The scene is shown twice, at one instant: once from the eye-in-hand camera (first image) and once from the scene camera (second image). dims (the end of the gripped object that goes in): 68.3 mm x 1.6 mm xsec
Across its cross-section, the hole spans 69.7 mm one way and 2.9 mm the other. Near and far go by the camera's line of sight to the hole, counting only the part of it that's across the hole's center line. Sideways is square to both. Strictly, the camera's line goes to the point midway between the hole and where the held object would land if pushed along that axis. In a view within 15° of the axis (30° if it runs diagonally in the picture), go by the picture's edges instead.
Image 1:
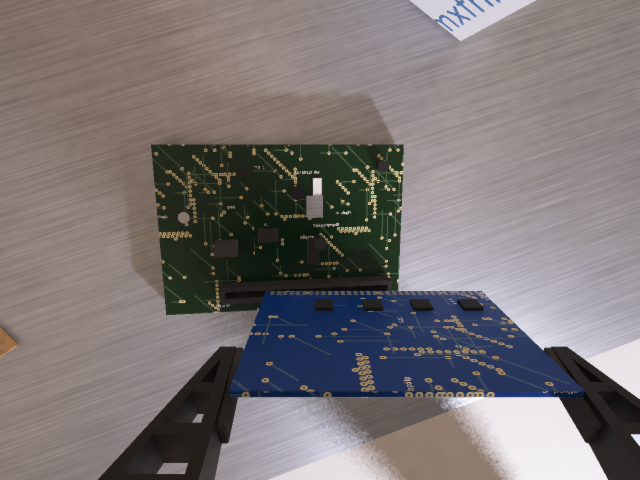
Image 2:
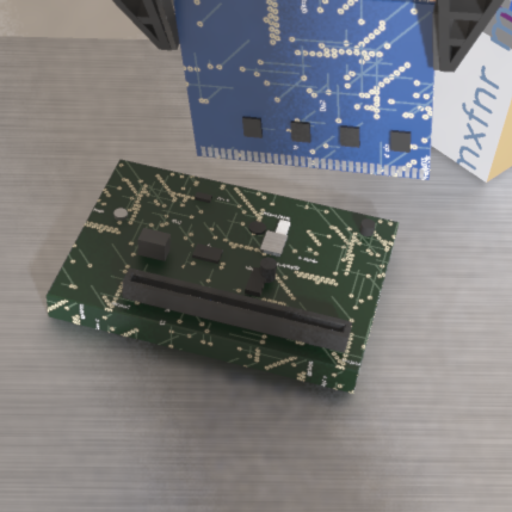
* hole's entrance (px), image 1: [308, 292]
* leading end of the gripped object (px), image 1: [373, 293]
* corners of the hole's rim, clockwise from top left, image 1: [225, 292], [387, 284], [386, 291], [225, 299]
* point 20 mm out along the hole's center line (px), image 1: [314, 308]
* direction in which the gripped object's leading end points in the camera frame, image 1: [0.00, -0.25, 0.97]
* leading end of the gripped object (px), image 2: [310, 166]
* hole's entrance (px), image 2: [236, 302]
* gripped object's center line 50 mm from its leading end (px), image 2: [301, 13]
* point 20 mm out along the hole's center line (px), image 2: [239, 257]
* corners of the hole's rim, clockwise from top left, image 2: [133, 273], [344, 324], [342, 331], [130, 280]
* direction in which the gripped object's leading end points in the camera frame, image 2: [0.11, 0.64, 0.76]
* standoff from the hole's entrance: 48 mm
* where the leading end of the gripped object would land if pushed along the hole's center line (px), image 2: [294, 281]
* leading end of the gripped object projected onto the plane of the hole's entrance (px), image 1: [344, 257]
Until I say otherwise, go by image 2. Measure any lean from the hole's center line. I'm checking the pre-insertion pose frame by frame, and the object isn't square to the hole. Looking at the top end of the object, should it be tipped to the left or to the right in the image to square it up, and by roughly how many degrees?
To the right, about 9°
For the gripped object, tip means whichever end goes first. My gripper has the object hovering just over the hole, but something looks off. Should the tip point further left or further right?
Further left.
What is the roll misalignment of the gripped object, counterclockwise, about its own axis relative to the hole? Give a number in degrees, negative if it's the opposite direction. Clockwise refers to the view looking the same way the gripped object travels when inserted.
0
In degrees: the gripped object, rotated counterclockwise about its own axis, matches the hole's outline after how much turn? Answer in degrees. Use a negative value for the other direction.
0
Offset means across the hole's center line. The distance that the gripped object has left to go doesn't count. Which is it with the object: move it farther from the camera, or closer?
Move it closer to the camera, 12 mm.
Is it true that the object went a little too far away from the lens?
Yes
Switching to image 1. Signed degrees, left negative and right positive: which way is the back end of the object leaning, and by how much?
-8°
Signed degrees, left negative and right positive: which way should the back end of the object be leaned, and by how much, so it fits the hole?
+8°
